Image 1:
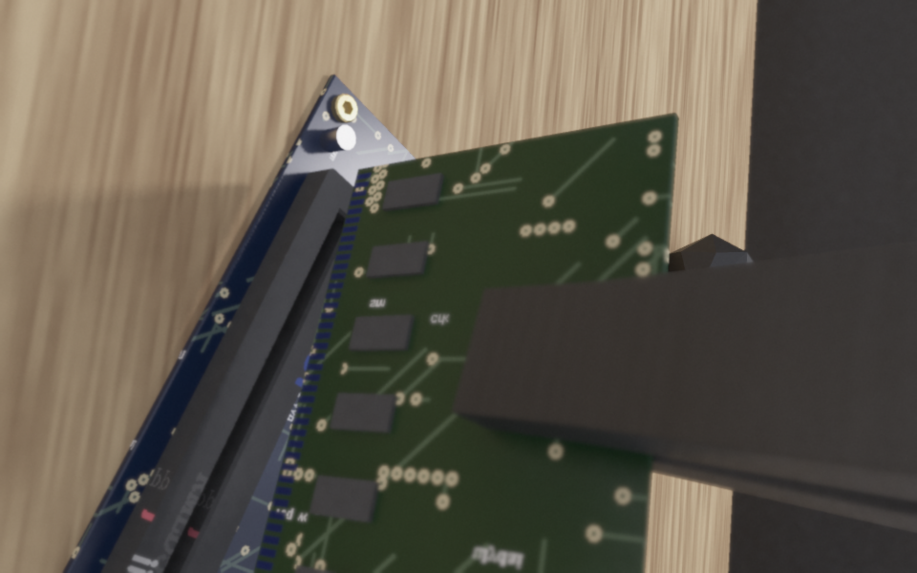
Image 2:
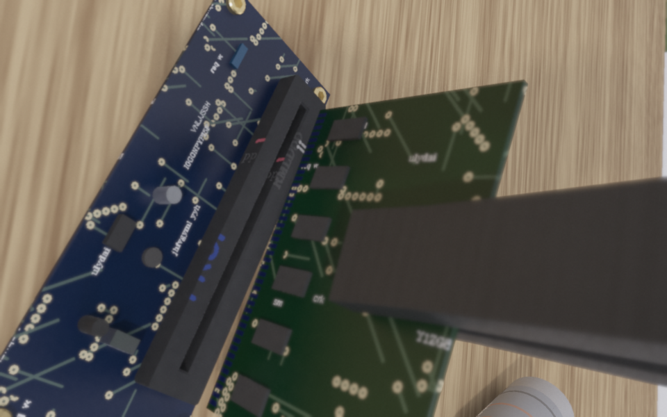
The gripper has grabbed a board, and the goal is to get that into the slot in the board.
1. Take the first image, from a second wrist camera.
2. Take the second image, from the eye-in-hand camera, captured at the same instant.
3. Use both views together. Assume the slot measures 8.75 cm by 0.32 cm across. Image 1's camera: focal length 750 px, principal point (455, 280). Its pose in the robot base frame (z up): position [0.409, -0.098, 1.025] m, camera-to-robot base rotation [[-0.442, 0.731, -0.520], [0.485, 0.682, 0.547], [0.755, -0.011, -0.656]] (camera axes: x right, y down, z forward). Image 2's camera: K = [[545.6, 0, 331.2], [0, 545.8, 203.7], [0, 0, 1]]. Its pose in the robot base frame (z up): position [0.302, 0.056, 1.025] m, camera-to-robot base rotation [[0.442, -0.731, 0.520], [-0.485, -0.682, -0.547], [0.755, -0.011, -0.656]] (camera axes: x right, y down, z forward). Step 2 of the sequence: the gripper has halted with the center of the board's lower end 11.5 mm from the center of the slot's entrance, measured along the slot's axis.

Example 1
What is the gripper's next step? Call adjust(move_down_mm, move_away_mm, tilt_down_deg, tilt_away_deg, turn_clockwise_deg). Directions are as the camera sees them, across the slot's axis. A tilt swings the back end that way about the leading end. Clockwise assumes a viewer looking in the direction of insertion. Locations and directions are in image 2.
adjust(-6.9, 3.3, -3, 8, 8)
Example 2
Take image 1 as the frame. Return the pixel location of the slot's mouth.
(253, 406)
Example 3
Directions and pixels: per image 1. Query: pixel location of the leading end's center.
(307, 373)
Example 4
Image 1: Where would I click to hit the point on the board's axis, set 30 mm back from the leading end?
(445, 374)
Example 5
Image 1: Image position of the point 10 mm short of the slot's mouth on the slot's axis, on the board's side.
(285, 411)
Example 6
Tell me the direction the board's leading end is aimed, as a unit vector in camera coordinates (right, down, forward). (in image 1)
[-0.84, 0.06, 0.54]
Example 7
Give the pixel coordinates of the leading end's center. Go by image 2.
(268, 249)
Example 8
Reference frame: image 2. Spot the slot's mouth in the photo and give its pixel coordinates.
(251, 224)
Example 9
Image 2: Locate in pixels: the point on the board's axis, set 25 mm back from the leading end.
(328, 260)
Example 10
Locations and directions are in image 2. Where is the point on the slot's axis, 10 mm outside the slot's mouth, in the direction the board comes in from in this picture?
(275, 224)
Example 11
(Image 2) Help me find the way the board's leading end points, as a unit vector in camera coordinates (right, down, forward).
[-0.65, -0.04, 0.76]
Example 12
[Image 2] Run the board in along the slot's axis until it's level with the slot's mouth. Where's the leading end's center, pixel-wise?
(241, 247)
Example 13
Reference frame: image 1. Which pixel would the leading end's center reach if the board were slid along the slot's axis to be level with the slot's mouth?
(270, 369)
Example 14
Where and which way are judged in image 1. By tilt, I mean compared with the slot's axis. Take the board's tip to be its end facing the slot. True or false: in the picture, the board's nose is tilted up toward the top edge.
False
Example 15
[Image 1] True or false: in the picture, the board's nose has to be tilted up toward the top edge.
True
